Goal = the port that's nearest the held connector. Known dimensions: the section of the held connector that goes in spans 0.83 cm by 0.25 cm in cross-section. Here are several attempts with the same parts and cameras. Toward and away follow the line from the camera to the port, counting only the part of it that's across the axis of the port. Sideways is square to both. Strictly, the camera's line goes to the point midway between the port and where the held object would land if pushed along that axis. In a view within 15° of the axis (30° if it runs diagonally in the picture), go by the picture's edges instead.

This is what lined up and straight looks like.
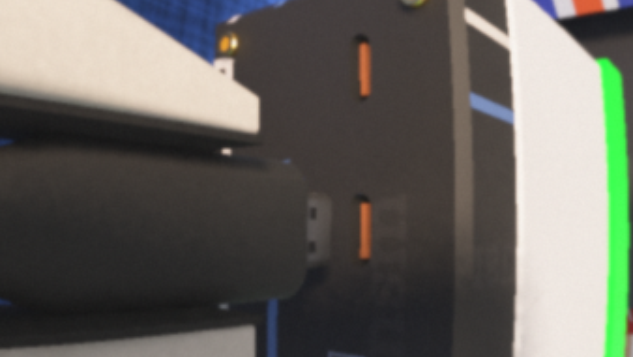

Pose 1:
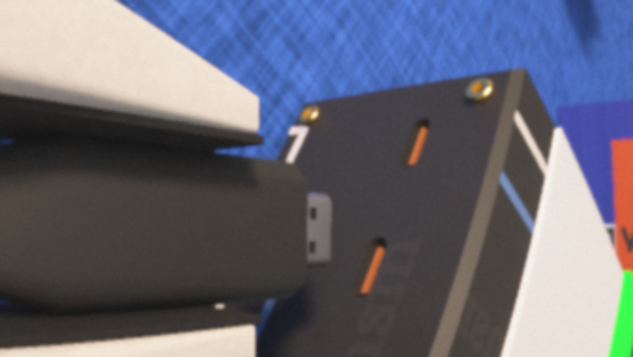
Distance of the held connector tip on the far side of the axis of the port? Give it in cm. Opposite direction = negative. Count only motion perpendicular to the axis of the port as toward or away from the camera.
-0.28
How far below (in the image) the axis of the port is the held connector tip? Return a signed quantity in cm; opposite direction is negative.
0.05
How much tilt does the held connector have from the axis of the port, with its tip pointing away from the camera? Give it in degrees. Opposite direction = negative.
18.8
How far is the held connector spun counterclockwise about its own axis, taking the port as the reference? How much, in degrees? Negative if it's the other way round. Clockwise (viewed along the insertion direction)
1.3
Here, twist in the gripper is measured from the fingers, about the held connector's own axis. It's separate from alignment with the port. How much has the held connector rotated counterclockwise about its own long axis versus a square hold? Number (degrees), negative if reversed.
0.0
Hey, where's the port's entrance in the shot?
[368, 266]
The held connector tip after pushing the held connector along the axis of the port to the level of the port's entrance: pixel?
[377, 280]

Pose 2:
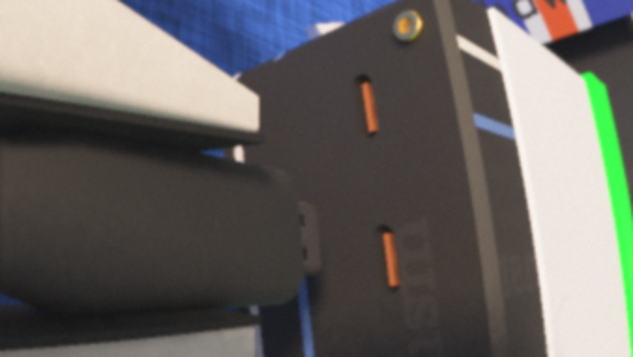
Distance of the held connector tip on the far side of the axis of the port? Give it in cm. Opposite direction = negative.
0.27
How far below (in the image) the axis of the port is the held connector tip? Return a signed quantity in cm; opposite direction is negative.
-0.27
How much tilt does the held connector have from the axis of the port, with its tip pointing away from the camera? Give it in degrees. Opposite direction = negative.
6.0
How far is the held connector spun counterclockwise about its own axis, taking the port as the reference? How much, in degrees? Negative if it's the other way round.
-1.2
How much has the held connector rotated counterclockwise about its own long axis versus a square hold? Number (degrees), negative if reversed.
8.2
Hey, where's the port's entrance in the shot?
[385, 259]
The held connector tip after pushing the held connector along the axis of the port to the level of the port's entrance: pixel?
[368, 239]

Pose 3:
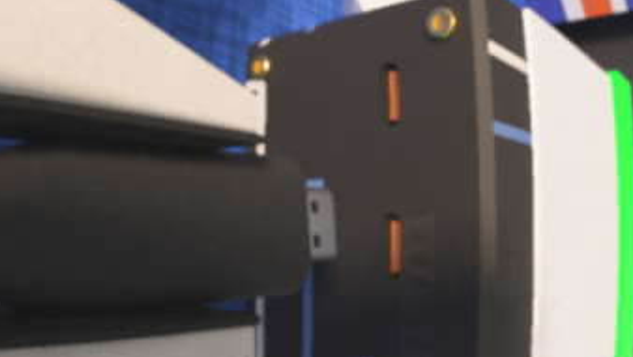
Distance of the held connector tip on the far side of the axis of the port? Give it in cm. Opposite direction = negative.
-0.11
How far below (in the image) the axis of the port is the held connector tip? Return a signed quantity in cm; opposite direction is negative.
-0.29
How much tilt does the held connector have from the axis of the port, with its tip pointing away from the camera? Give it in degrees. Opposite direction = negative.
-0.9
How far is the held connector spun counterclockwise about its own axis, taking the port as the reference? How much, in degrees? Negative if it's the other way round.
4.7
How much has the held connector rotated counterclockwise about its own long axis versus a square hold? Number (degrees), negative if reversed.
4.7
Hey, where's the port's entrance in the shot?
[390, 247]
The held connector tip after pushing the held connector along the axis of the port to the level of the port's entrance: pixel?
[396, 224]

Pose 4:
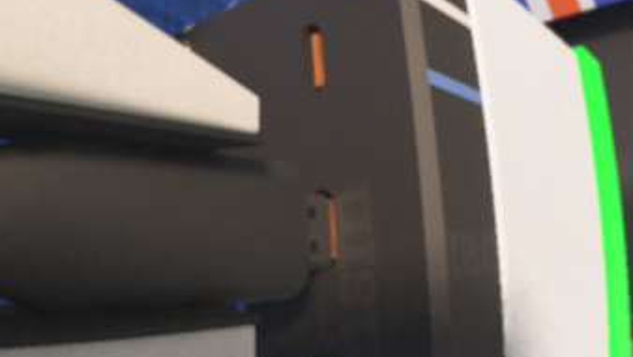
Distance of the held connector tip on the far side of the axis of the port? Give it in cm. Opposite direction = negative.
-0.01
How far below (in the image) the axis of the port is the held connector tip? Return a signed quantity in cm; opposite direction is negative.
0.03
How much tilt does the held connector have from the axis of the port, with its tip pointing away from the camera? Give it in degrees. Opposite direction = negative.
-0.1
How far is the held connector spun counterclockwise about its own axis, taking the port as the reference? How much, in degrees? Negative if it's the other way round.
0.0
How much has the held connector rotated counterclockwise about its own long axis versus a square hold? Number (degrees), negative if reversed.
5.7
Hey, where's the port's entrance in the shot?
[323, 228]
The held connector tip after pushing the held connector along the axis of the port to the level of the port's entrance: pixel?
[324, 231]

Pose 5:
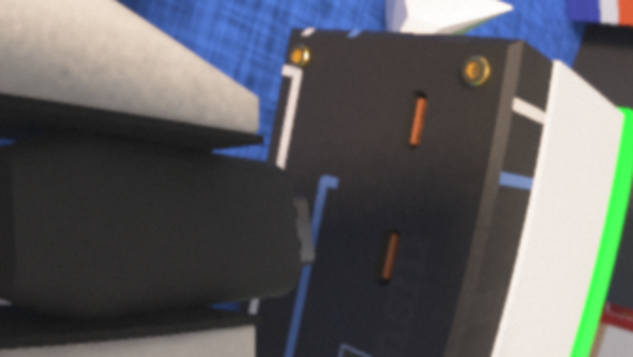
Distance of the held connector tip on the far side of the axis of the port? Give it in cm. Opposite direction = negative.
-0.33
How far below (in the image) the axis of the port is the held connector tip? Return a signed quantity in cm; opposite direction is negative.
-0.36
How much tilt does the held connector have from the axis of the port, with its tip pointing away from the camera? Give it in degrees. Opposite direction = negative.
9.7
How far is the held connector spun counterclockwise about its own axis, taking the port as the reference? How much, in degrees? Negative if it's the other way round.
23.4
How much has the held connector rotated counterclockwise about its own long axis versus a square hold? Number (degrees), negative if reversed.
9.8
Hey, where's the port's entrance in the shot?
[386, 256]
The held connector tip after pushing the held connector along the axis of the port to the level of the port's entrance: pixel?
[405, 230]

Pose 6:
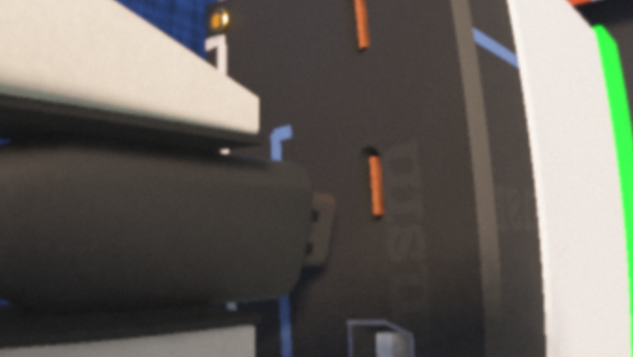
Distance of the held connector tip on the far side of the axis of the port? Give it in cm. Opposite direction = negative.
0.33
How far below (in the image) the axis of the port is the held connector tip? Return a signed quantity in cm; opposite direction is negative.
0.54
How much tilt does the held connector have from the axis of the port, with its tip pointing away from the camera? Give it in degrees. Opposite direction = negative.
0.0
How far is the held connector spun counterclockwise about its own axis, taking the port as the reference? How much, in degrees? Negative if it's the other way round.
-17.7
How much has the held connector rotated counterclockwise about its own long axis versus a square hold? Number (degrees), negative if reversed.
-12.4
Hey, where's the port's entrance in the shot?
[370, 184]
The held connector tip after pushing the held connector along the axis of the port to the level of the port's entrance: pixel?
[345, 230]

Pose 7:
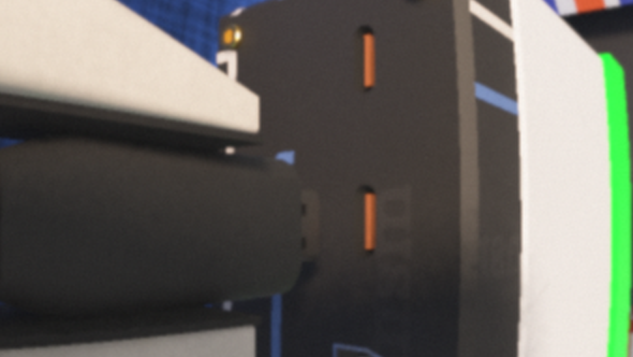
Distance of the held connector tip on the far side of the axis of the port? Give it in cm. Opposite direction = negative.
0.24
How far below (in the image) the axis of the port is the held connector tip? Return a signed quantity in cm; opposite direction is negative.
0.07
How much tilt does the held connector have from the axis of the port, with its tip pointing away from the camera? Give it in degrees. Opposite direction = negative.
6.0
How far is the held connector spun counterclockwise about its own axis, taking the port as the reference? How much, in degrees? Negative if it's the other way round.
0.0
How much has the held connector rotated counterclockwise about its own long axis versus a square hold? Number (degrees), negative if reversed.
0.1
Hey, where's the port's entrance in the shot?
[364, 221]
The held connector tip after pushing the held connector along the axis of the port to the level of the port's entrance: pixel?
[348, 226]
